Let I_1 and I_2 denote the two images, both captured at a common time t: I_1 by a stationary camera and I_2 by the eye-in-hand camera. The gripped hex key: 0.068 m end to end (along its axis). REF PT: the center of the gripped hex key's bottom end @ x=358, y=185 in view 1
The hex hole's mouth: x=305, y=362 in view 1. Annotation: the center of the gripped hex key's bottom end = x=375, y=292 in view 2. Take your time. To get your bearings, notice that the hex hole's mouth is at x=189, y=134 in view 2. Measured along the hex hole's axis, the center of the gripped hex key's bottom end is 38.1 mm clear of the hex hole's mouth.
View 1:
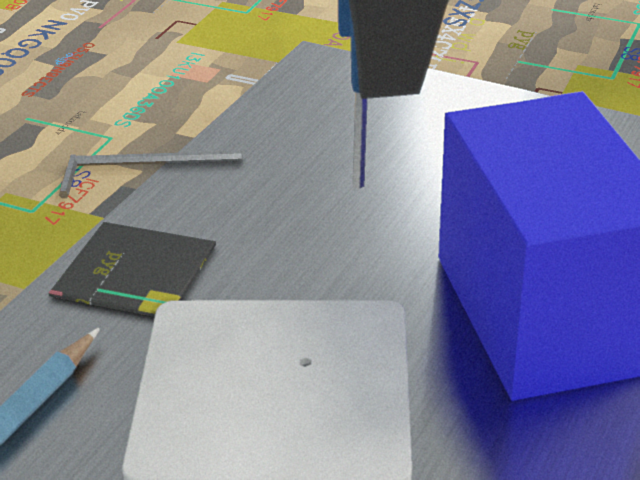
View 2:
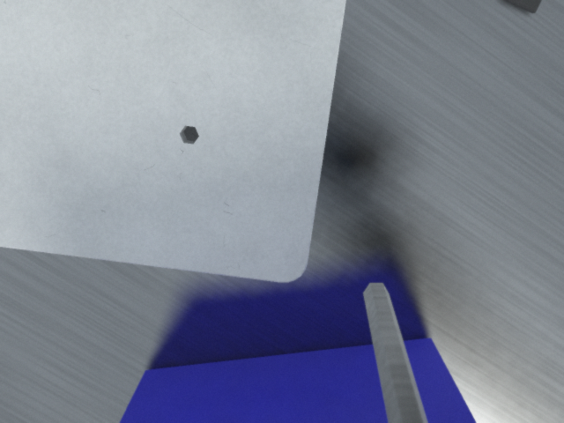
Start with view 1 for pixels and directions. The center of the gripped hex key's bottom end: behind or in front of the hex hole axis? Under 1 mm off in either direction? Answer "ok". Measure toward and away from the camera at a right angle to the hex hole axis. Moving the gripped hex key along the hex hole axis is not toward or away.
Behind

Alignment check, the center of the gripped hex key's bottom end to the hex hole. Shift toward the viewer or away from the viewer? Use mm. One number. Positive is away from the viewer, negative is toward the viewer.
-37

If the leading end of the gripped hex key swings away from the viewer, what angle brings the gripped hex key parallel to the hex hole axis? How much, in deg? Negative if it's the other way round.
-2

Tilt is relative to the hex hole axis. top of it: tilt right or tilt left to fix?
left

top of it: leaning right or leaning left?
right
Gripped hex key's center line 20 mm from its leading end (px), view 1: x=360, y=130
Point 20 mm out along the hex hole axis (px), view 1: x=302, y=311
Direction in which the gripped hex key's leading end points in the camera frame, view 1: [-0.01, 0.78, 0.63]
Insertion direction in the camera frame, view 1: [0.03, 0.80, 0.60]
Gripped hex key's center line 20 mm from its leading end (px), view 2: x=391, y=356
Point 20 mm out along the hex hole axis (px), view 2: x=170, y=146
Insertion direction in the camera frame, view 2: [0.02, -0.23, 0.97]
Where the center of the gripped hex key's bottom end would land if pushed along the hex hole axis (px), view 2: x=351, y=229
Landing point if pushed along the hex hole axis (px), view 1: x=359, y=283

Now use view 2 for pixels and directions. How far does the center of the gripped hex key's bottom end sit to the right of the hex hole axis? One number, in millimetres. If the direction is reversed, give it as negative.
35

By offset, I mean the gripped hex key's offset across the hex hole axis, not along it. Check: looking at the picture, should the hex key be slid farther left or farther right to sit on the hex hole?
Farther left

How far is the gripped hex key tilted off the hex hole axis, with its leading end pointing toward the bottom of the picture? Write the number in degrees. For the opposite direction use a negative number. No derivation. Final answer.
-2
